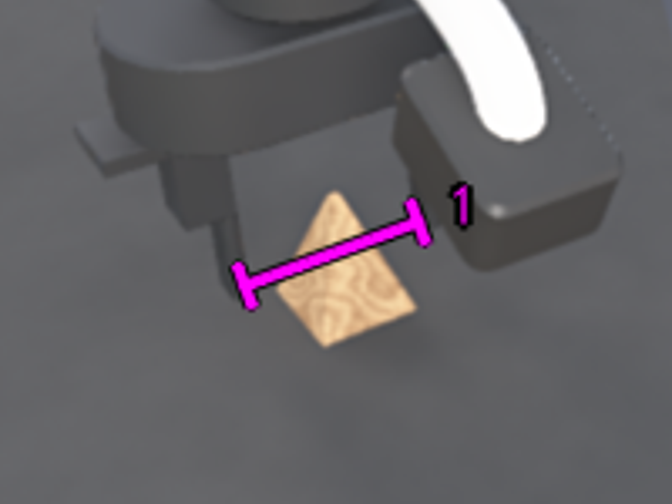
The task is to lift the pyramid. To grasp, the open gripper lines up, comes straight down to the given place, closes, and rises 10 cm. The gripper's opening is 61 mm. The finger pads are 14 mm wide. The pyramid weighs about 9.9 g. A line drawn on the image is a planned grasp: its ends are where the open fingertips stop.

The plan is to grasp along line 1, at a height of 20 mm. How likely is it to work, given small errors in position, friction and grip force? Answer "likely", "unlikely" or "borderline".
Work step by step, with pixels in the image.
Open fingertips: (244, 285) and (418, 222)
Way in: clear.
The fingers overlap it by 21 mm from their tips.
Width at the pads: 17 mm
Once gripped, the pads press on it about 20° from head-on.
Weight: about 9.9 g
Center of mass: (343, 272), 0 mm horizontally from the middle of where it's gripped
The pads can hold that.
Answer: likely
